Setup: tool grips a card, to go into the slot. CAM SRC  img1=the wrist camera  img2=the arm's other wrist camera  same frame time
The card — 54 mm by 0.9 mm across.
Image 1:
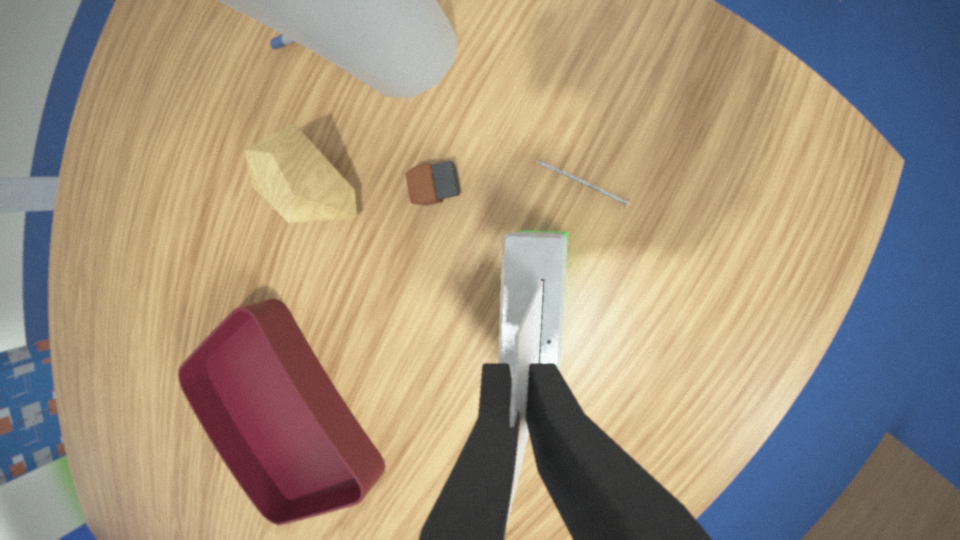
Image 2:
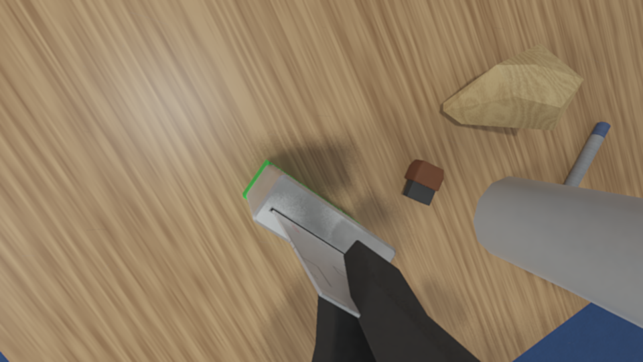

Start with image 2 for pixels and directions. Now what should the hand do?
It's lined up and straight, so slide it straight in.
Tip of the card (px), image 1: [538, 343]
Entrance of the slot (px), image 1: [539, 341]
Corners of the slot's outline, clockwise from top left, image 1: [540, 280], [544, 280], [537, 396], [533, 396]
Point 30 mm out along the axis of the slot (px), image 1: [533, 364]
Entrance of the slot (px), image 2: [315, 237]
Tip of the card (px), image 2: [316, 238]
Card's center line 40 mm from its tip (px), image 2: [343, 269]
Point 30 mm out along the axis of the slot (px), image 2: [333, 258]
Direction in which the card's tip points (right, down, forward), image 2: [-0.27, -0.13, 0.95]
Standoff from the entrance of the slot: 0.26 cm
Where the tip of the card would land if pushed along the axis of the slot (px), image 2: [315, 237]
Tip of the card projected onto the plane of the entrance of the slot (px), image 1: [539, 341]
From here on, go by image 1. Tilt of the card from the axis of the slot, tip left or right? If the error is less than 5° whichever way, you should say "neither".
neither
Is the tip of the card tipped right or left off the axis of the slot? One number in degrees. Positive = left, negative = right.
0
